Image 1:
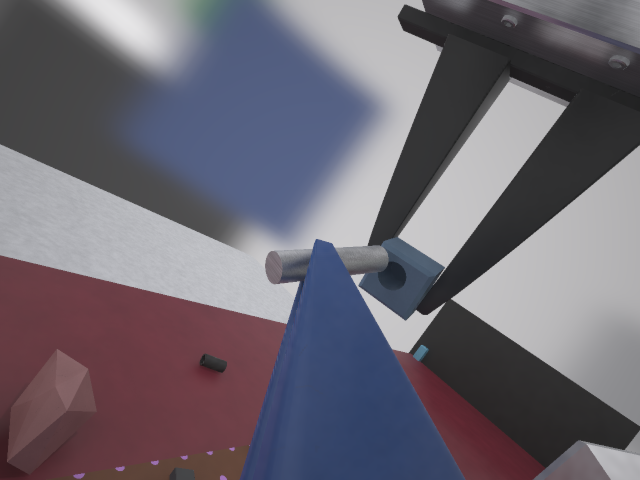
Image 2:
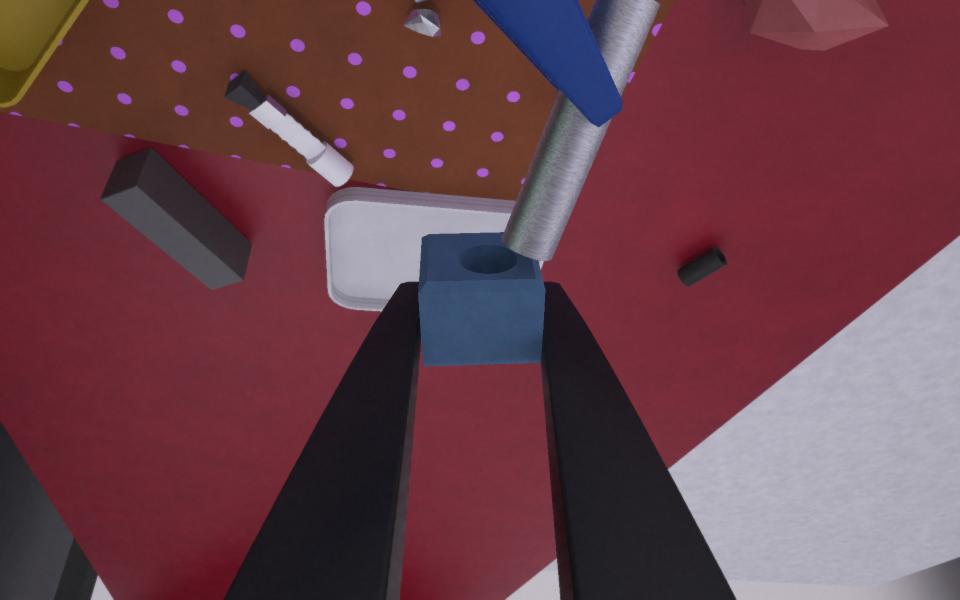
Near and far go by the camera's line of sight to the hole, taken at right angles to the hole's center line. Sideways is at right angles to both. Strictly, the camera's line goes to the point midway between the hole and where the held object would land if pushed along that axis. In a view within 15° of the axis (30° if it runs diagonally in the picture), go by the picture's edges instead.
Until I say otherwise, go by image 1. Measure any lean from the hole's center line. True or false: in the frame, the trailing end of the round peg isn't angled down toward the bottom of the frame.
True
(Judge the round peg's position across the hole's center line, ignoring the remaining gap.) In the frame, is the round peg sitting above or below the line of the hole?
Above
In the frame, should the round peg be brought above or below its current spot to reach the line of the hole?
Below
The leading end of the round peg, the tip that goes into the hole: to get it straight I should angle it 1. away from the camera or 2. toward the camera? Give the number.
1
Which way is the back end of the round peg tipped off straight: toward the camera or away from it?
The back end is tipped away from the camera.
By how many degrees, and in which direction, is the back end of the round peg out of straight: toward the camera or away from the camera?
18°, away from the camera
